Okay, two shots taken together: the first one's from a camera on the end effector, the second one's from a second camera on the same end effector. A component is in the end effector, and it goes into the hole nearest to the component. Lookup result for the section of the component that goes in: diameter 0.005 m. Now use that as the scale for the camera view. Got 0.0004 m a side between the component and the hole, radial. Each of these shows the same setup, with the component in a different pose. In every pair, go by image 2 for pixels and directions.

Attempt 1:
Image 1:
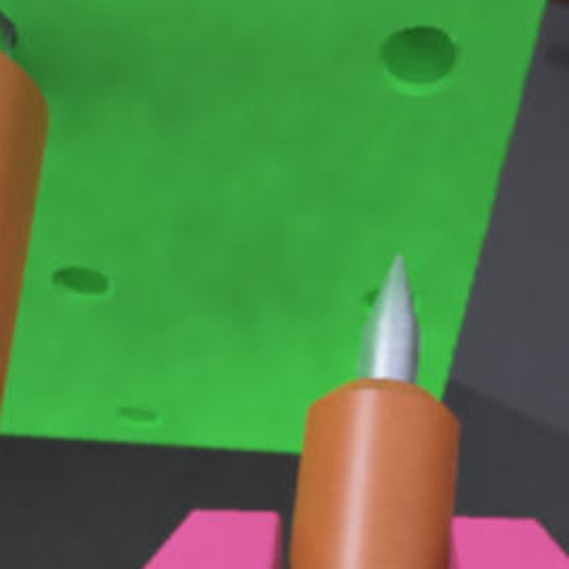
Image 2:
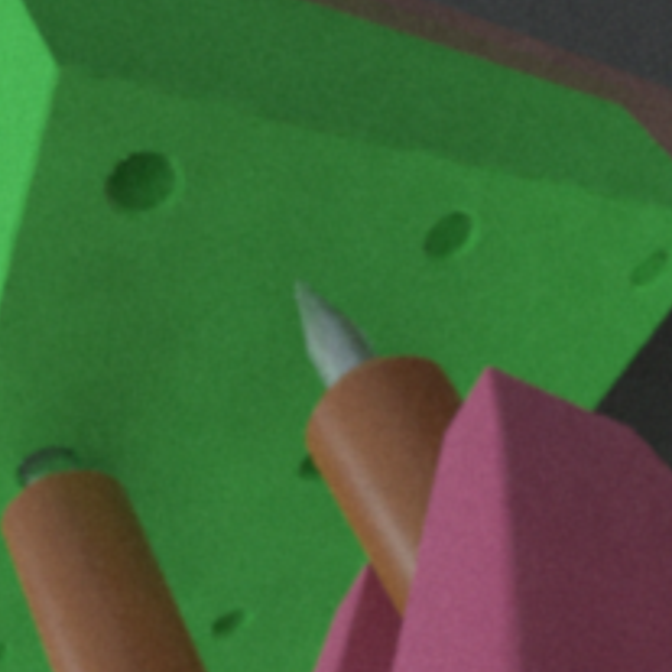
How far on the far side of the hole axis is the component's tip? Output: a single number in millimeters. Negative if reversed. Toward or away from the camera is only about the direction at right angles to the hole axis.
7.7

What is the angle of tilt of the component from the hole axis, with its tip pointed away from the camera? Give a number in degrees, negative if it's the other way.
-3
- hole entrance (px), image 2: (145, 186)

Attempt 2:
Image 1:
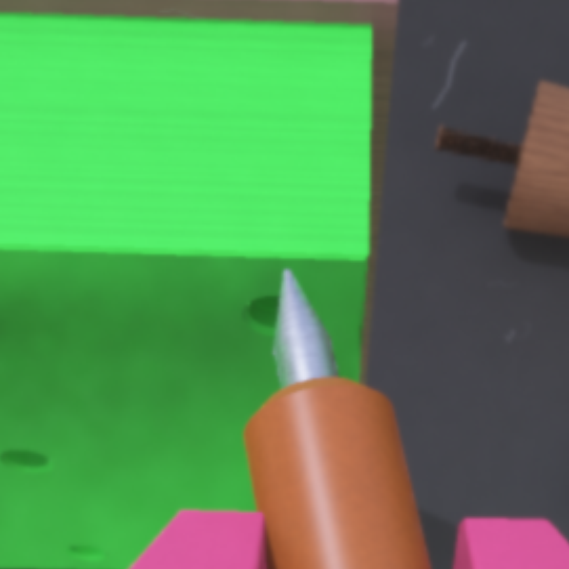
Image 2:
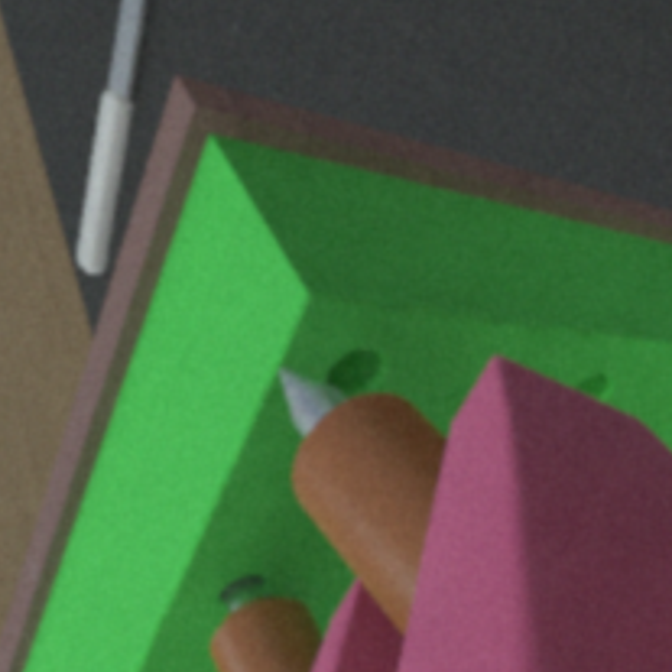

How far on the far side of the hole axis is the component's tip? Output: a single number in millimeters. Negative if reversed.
-8.3

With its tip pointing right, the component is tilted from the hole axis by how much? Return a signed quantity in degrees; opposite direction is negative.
-8

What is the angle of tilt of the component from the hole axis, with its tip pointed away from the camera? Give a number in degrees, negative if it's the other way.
9
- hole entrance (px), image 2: (357, 374)

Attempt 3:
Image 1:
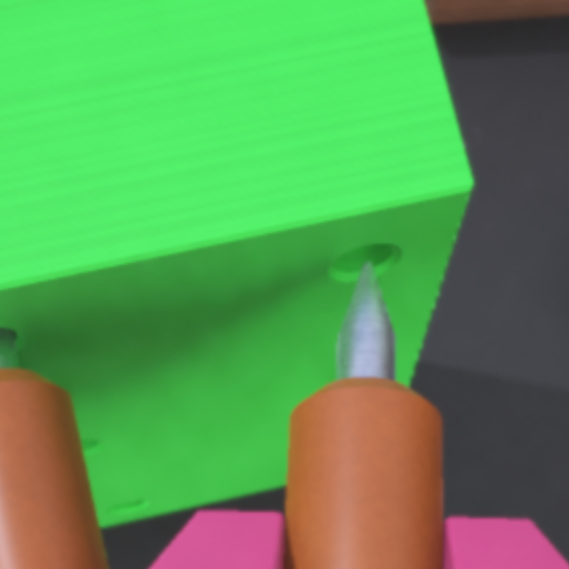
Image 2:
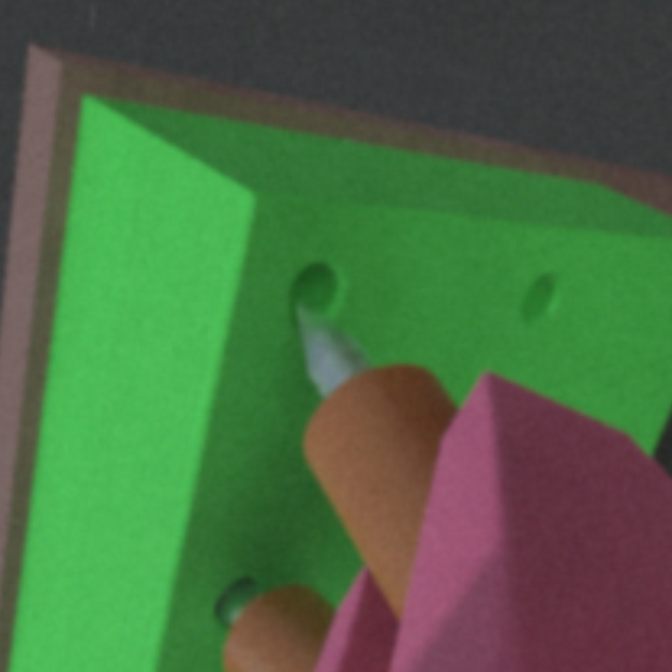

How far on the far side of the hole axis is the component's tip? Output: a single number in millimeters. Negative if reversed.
-2.7

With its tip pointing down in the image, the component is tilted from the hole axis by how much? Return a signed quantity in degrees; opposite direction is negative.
-18

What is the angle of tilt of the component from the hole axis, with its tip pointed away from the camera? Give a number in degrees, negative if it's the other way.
3
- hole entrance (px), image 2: (317, 295)
